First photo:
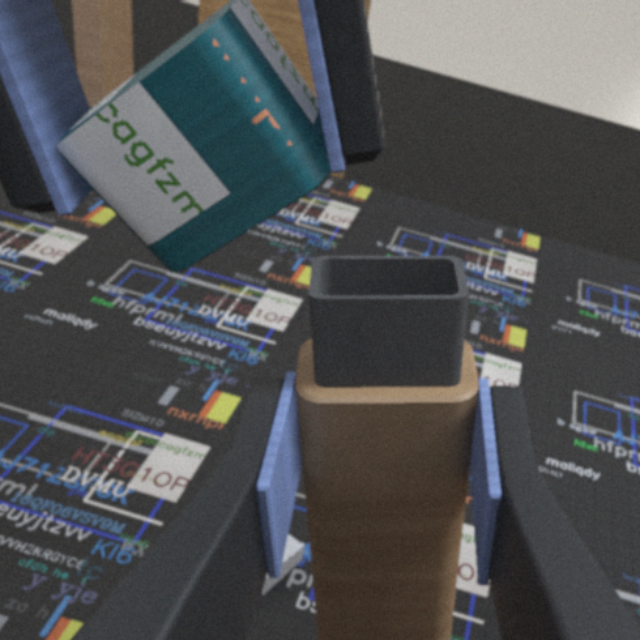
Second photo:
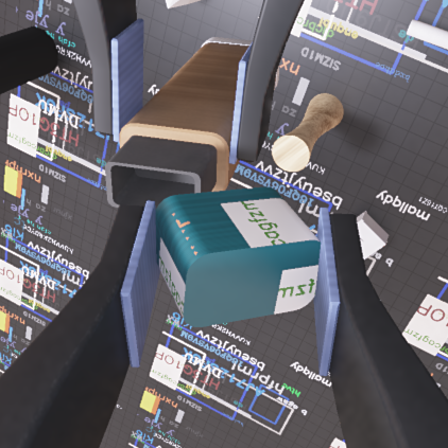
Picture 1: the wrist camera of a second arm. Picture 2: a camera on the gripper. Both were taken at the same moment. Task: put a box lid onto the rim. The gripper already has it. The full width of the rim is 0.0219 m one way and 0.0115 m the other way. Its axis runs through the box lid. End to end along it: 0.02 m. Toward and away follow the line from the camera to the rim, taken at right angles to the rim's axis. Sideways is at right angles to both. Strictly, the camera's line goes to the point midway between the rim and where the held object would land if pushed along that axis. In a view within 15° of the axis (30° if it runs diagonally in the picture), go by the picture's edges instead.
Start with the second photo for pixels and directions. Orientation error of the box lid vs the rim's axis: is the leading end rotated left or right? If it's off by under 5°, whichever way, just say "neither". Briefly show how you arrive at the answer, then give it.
Leading end at (217, 224)
10 mm back along its center line: (235, 252)
If it were straight, that would be at (204, 251)
The difference has a component of 27.1 px right
At about 5.23 px/mm, that's 27.1 / 5.23 = 5.2 mm
Its rear end leans asin(5.2 / 10) = 31° that way, so its leading end points left
Answer: left

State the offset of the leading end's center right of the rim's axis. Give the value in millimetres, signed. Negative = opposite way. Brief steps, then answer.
Leading end at (217, 224), rim at (152, 190)
Gap along the axis ≈ 10.8 mm
Pushed straight on, it lands at (228, 199)
Its miss has a component of 70.4 px right
Scale that way ≈ 4.55 px/mm
Offset = 70.4 / 4.55 = 15.5 mm
Answer: 15.5

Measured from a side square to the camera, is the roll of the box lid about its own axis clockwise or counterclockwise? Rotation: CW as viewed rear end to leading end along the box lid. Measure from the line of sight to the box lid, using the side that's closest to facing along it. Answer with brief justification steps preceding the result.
Across its leading end, its midline runs from (153, 232) to (276, 218)
Square to the camera, that would run from (161, 260) to (272, 188)
So it's rolled about 33° clockwise
Answer: clockwise

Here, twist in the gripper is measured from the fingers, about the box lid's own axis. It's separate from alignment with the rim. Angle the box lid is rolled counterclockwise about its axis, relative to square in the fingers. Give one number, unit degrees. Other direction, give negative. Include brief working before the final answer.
Across its leading end, its midline runs from (153, 232) to (276, 218)
Square in the fingers, that would run from (153, 238) to (276, 212)
So it's rolled about 6° clockwise
Answer: -6

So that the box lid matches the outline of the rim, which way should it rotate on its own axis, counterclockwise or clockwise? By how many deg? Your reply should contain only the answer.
5° counterclockwise

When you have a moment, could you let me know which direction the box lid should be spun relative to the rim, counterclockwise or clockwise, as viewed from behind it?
Counterclockwise
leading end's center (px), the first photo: (256, 204)
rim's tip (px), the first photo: (388, 276)
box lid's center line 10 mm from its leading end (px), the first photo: (204, 140)
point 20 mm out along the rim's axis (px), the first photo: (390, 135)
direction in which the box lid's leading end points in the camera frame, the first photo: [0.54, 0.66, 0.52]
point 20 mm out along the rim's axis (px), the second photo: (119, 237)
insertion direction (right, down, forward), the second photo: [0.20, -0.51, 0.84]
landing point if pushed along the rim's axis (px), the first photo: (264, 277)
